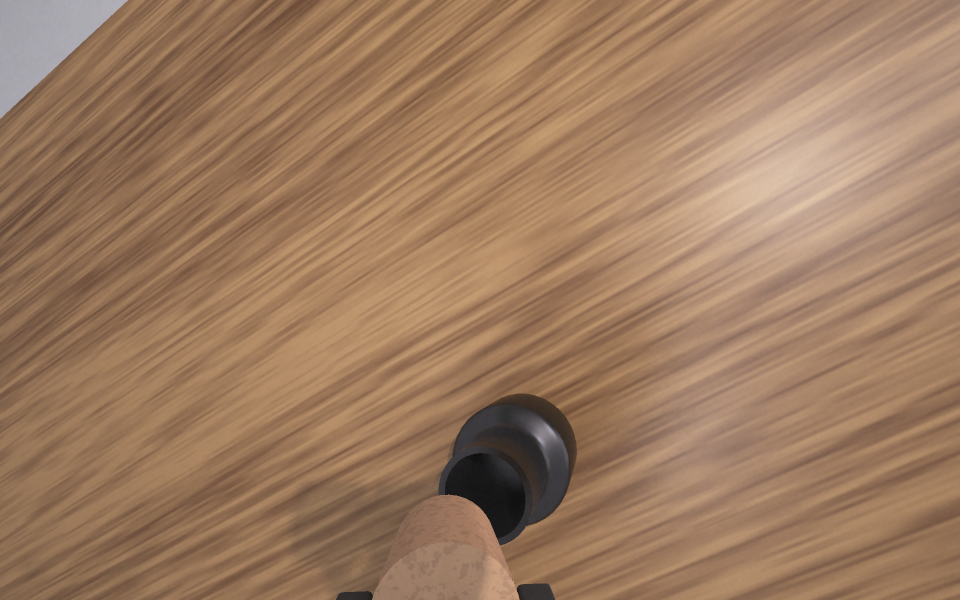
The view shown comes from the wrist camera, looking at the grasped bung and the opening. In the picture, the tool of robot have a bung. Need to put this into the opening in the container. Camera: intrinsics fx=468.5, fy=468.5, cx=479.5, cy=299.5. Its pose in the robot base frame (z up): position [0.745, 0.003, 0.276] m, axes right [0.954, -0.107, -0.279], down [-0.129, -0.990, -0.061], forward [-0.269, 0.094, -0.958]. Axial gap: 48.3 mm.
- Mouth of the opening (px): (484, 496)
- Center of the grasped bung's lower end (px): (445, 545)
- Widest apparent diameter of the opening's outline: 88 px
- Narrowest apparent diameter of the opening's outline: 78 px
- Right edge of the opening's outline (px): (525, 500)
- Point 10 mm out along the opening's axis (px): (477, 504)
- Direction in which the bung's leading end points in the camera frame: [-0.07, 0.06, 1.00]
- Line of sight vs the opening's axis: 24°
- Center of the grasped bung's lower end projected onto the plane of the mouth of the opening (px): (486, 493)
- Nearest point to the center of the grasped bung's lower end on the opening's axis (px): (442, 548)
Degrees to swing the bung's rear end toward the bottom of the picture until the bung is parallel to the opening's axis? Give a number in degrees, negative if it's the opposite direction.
0
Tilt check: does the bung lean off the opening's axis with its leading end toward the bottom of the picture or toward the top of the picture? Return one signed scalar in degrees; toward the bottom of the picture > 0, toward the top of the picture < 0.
0
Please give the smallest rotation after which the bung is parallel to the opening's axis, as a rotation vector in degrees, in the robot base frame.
[-3, -20, 0]
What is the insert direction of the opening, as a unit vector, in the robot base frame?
[0.00, 0.00, -1.00]
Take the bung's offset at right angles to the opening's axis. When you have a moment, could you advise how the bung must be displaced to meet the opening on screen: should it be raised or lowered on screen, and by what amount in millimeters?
Lowered, 1.1 mm
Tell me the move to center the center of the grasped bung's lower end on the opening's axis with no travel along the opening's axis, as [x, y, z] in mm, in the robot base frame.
[-1.1, -0.9, 0.0]
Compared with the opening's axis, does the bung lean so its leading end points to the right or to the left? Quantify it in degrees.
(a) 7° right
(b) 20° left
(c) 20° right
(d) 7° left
b
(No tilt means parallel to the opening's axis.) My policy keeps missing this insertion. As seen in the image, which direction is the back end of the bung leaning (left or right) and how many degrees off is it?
Right, 20 degrees
